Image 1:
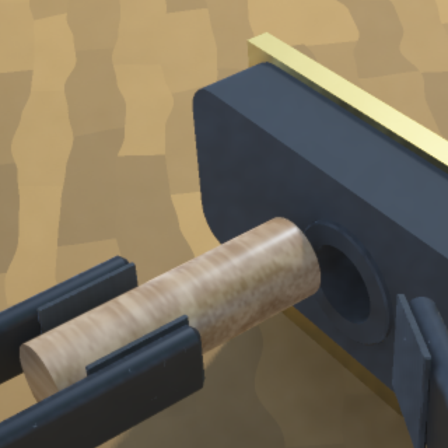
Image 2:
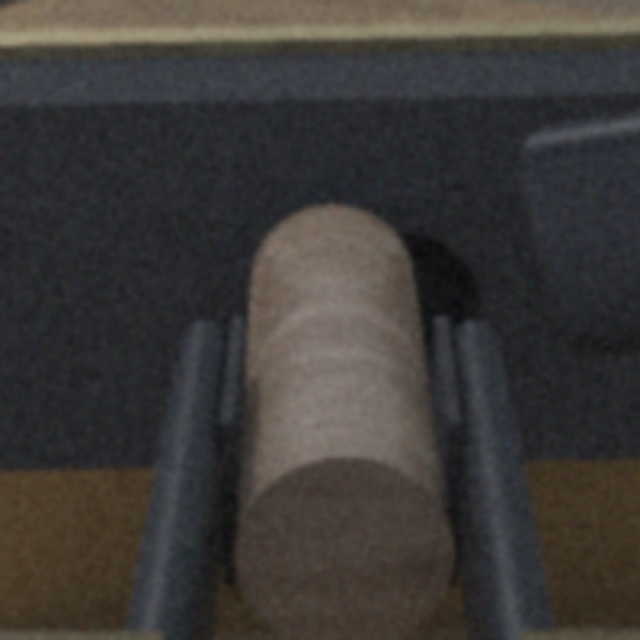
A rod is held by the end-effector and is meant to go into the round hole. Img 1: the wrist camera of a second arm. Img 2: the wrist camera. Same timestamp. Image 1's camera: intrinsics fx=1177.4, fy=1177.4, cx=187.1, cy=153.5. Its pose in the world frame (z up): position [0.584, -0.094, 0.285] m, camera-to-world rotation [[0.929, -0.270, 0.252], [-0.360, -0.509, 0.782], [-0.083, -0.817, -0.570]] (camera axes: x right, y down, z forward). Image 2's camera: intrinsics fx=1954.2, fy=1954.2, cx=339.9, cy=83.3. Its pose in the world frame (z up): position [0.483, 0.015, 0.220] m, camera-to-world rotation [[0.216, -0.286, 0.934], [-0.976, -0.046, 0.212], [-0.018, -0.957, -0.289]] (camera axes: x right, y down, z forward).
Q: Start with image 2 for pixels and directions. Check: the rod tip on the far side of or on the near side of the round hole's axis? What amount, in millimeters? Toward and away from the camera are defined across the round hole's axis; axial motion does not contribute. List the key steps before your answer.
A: Image 2: tip at (332, 281), round hole at (402, 306)
Image 1: tip at (293, 256), round hole at (341, 284)
Let g be the gap along the axis, d the offset away from image 2's camera, and s the offset to the right in image 2
s ≈ -6.6 mm
In image 2 it looks -2.9 mm out along the axis: 0.4 g + 0.92 d + 0.04 s = -2.9
In image 1 it looks 5.0 mm out along the axis: 0.88 g + 0.35 d - 0.32 s = 5.0
Solving: g = 5.3 mm, d = -5.2 mm
=> near side, 5.2 mm
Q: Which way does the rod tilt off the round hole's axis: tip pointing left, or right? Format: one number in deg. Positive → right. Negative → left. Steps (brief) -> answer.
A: Tip at (332, 281)
50 mm back along its center line: (344, 549)
If it were straight, that would be at (332, 559)
The difference has a component of 12.5 px right
At about 14.44 px/mm, that's 12.5 / 14.44 = 0.9 mm
Its rear end leans asin(0.9 / 50) = 1° that way, so its tip points left
=> -1
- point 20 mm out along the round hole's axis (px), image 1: (251, 333)
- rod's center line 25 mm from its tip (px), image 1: (177, 316)
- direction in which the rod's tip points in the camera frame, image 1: [0.82, -0.37, 0.44]
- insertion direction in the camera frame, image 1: [0.83, -0.38, 0.42]
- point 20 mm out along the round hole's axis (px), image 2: (410, 397)
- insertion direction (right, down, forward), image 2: [0.00, -0.29, 0.96]
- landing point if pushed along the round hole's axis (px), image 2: (332, 259)
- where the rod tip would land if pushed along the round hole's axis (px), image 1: (316, 243)
